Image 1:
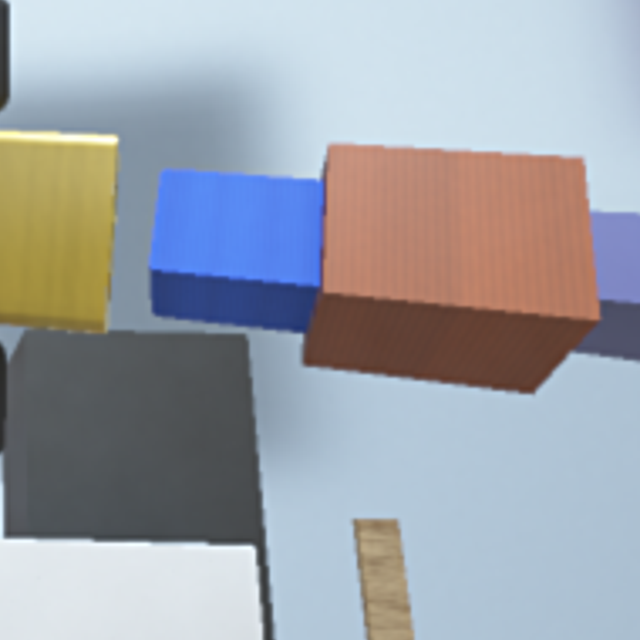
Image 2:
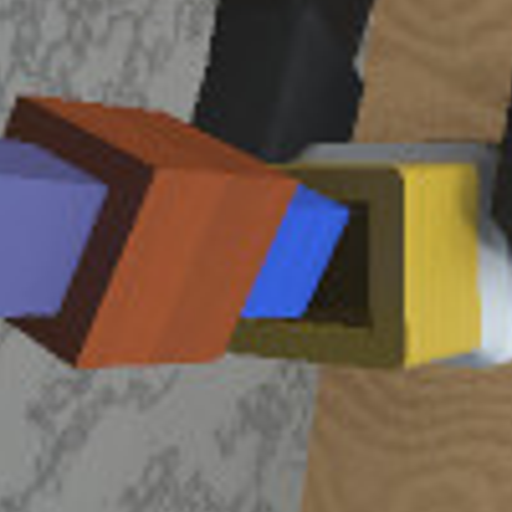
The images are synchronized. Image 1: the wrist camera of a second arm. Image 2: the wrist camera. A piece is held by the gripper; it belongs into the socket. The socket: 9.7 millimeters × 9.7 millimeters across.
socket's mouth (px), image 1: [112, 239]
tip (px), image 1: [156, 244]
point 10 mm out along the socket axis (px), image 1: [234, 247]
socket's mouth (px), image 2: [307, 264]
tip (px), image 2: [280, 237]
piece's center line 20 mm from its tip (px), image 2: [125, 231]
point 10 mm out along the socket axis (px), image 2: [240, 273]
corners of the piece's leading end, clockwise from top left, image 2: [257, 164], [350, 211], [303, 312], [215, 261]
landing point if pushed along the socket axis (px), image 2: [303, 234]
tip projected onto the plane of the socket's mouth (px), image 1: [111, 241]

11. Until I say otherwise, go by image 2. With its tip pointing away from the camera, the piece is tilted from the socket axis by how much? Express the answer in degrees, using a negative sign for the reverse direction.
-1

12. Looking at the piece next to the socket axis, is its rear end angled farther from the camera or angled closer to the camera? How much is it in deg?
1° farther

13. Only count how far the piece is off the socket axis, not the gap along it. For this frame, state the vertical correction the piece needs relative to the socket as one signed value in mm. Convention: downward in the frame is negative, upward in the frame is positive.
-2.4 mm

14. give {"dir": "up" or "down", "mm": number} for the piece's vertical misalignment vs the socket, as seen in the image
{"dir": "up", "mm": 2.4}

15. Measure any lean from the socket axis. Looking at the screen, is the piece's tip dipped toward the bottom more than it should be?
Yes

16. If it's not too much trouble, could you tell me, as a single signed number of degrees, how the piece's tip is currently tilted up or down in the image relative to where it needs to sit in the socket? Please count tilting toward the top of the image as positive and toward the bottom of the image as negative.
-5°

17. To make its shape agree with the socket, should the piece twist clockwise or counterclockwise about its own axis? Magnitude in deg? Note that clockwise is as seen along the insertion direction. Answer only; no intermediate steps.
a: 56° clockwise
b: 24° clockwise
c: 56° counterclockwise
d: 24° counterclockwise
d

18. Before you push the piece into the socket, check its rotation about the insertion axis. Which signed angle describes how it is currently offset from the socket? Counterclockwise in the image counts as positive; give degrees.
-24°
